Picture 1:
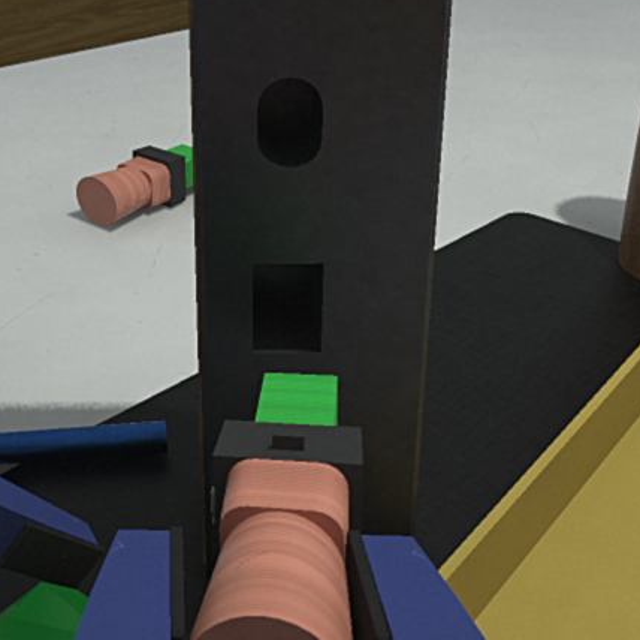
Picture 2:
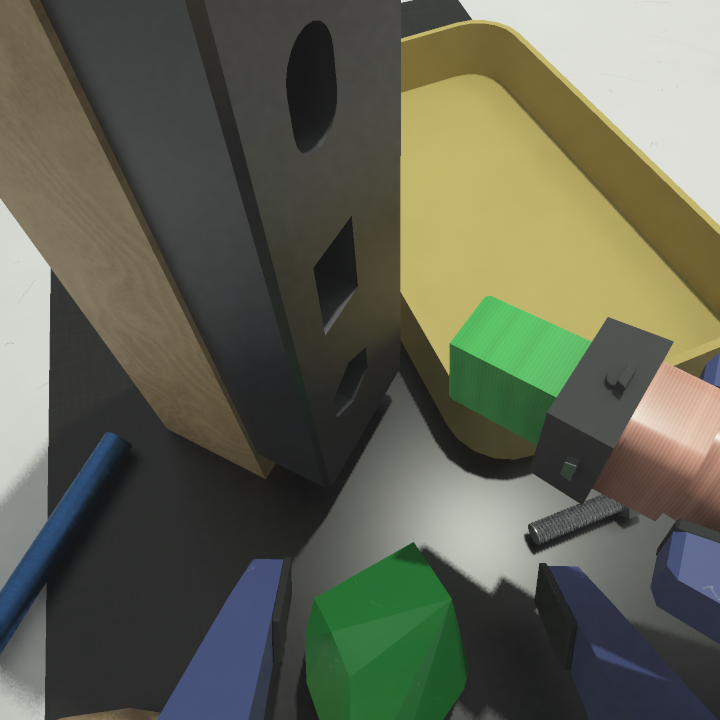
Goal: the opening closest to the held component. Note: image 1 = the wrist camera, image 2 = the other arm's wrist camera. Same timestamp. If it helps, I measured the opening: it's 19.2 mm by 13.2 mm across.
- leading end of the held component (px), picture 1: x=301, y=418
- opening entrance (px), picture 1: x=287, y=309
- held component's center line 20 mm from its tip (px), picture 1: x=293, y=489
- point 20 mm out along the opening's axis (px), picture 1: x=295, y=365
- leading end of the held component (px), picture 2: x=466, y=347
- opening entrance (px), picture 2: x=337, y=278
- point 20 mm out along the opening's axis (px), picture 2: x=439, y=316
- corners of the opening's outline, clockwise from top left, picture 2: x=351, y=215, x=358, y=286, x=325, y=335, x=313, y=268
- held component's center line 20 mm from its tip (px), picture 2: x=571, y=400
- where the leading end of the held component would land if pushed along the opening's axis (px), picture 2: x=343, y=299
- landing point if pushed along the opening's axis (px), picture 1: x=291, y=341
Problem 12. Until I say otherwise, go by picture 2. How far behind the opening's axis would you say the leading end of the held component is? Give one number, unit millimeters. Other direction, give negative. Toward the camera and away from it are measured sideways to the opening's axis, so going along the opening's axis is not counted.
6.4
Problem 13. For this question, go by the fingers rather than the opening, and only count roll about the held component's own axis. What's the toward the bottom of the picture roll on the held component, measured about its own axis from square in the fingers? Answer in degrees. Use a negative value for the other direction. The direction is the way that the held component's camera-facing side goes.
5
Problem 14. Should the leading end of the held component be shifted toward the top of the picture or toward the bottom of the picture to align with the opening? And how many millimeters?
3.4 mm up
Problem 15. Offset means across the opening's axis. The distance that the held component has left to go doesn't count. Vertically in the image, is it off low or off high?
Low
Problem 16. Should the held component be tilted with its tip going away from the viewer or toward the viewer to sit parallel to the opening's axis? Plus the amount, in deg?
7 deg toward
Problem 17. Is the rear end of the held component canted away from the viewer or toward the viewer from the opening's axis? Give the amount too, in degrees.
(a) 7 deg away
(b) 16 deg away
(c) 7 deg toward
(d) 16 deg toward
c
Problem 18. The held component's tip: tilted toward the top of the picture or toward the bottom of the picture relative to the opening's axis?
up
